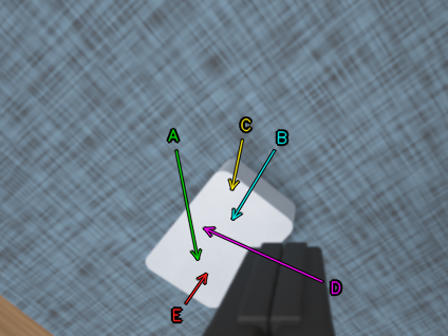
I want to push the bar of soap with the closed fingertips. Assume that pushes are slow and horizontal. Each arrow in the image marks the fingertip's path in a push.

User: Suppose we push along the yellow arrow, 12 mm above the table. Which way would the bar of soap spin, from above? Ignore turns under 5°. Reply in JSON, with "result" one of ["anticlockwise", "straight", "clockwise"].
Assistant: {"result": "straight"}
